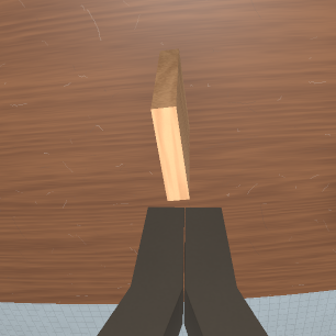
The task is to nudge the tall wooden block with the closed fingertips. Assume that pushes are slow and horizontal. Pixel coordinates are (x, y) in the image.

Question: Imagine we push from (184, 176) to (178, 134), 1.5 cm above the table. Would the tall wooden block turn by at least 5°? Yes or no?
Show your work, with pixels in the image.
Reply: In the image, it goes mostly up.
The center of mass is at (173, 119). Projected to the push's height, it's at (174, 99).
The push's line passes through the center of mass.
Pushing up, through the center of mass, slides it with almost no turn.
Answer: No
